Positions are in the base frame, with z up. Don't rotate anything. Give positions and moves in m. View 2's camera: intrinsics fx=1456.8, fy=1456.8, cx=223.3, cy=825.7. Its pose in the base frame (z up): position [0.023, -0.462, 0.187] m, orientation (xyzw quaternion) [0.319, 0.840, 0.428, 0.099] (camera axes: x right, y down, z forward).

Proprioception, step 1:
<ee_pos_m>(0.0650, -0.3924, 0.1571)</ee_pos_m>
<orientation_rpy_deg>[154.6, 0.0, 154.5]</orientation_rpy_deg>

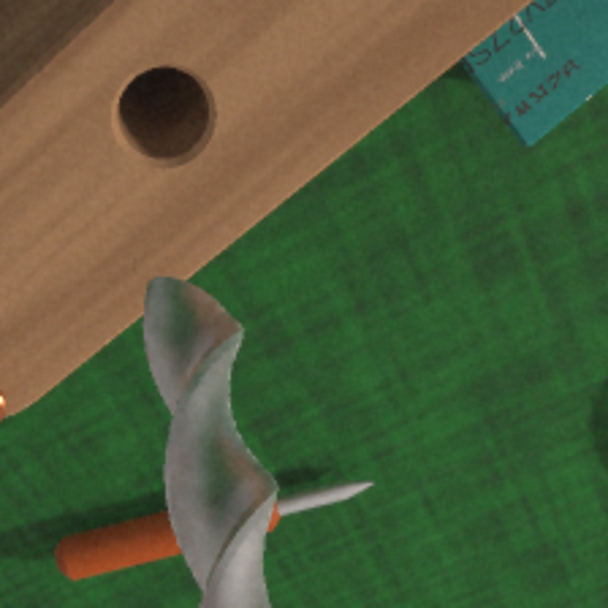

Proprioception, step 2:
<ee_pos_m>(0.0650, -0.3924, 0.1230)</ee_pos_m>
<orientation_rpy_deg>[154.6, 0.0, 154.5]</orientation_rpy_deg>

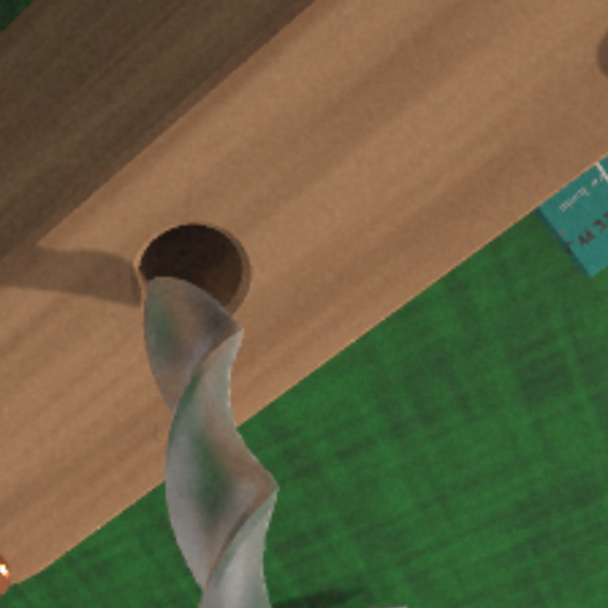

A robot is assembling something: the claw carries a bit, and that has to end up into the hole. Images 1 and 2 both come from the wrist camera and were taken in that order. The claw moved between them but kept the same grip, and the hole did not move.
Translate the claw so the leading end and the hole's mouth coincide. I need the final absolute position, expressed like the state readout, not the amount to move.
(0.0640, -0.3927, 0.1194)
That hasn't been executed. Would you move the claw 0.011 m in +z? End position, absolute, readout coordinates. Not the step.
(0.0650, -0.3924, 0.1340)
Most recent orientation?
[154.6, 0.0, 154.5]
